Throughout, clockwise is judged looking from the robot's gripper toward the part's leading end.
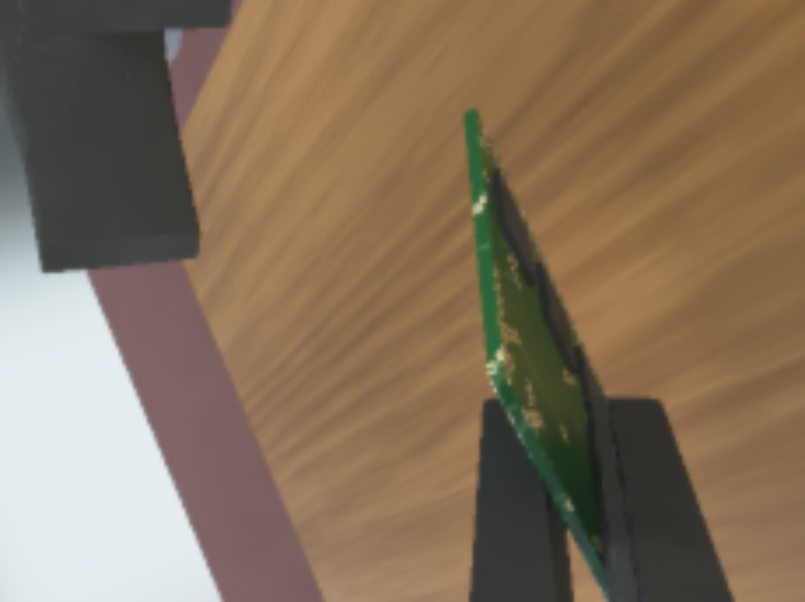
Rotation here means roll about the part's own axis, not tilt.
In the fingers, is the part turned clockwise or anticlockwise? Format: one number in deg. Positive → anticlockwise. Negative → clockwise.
23

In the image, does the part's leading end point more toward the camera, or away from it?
Away
